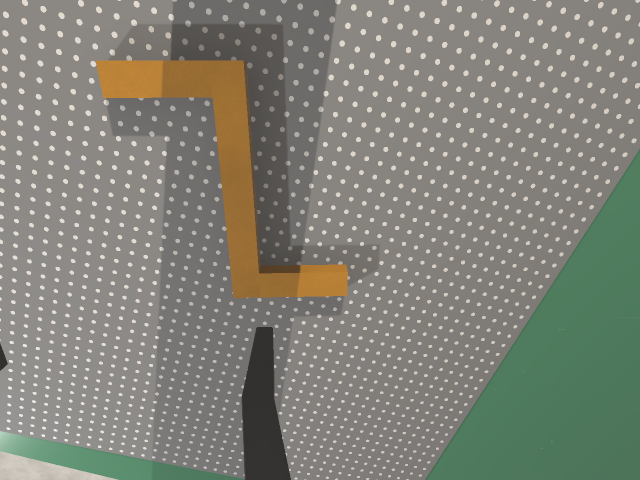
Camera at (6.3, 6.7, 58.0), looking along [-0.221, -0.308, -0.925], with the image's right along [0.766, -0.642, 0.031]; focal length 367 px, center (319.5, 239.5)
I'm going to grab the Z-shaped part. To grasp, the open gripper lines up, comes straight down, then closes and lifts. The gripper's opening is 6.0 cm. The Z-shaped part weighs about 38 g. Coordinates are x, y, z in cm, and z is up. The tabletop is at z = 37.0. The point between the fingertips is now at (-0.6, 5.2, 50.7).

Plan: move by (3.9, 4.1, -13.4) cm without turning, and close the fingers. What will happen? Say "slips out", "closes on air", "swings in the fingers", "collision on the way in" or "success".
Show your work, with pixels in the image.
Open fingertips: (173, 89) and (290, 92)
Their height above the table: 0.3 cm
Way in: a finger hits the Z-shaped part at (167, 77).
Answer: collision on the way in

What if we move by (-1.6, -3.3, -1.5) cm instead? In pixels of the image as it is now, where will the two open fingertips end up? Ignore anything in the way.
(105, 408) and (299, 406)

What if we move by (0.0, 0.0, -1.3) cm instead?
(39, 314) and (263, 314)

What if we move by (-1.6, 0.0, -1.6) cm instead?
(10, 341) and (222, 341)
